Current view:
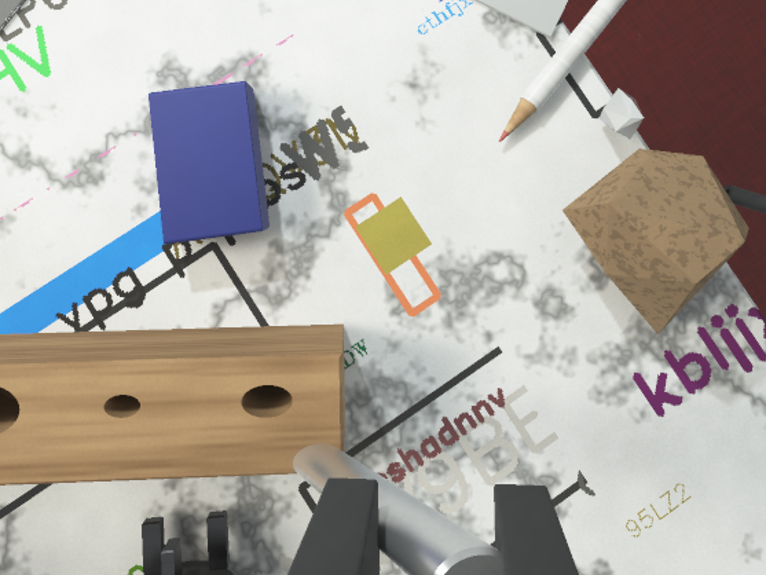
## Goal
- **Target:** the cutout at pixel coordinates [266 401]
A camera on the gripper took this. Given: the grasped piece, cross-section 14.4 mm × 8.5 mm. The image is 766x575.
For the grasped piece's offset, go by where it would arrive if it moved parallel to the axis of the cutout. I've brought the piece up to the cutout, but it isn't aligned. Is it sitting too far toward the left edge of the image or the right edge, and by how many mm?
The right edge, 18.2 mm

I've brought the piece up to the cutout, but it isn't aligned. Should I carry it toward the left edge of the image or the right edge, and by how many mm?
The left edge, 18.2 mm

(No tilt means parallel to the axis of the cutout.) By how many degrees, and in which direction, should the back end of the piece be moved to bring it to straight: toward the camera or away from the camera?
15.3°, away from the camera

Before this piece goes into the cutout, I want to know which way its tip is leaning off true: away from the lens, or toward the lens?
Away from the lens

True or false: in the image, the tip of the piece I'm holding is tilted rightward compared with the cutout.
False

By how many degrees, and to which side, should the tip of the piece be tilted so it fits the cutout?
15.1° to the right

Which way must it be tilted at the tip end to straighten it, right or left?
right

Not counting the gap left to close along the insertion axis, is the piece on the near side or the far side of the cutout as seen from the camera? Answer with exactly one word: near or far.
far

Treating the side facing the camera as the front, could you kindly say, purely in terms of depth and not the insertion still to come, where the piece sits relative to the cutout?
Behind it

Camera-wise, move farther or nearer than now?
Nearer
